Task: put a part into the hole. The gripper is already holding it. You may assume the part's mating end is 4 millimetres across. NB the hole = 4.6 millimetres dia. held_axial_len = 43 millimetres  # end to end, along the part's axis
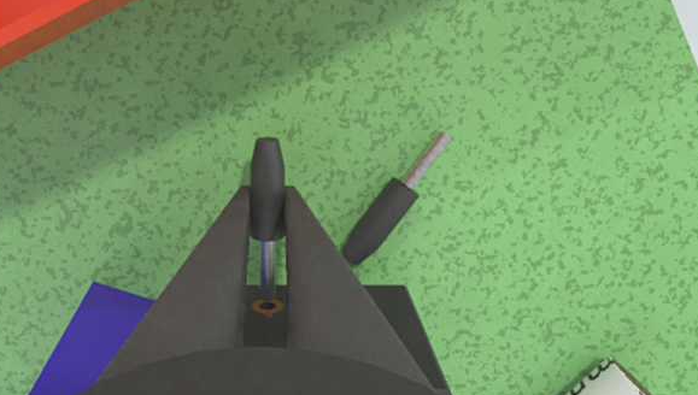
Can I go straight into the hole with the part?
Yes. It's lined up and straight, so slide it straight in.
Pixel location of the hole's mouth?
(267, 306)
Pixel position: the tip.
(267, 299)
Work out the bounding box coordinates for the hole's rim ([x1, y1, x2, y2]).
[259, 302, 276, 310]
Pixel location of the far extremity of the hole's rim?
(267, 302)
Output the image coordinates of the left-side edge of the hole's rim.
(258, 306)
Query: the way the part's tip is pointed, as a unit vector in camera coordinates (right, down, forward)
[0.00, 0.97, 0.25]
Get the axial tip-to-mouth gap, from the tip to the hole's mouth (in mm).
1.9 mm
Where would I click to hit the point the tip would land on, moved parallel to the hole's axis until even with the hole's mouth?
(267, 305)
